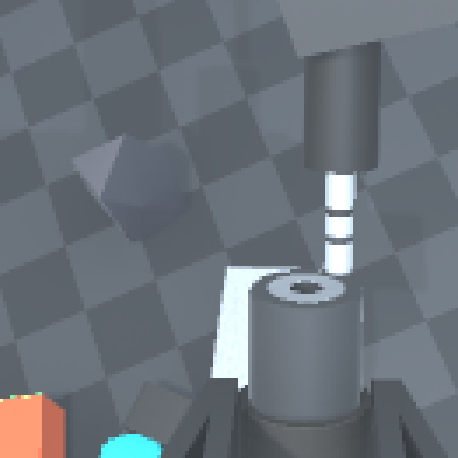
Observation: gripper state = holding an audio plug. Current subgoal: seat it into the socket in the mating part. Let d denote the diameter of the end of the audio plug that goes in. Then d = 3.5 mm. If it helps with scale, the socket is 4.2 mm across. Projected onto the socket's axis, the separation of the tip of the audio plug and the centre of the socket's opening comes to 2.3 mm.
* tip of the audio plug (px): [338, 272]
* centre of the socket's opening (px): [306, 287]
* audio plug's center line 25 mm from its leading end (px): [342, 75]
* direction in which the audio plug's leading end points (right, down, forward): [-0.02, 0.96, 0.27]
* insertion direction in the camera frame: [-0.01, 0.96, 0.28]
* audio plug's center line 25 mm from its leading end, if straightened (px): [341, 76]
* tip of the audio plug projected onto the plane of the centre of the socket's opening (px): [337, 289]
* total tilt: 0.7 deg
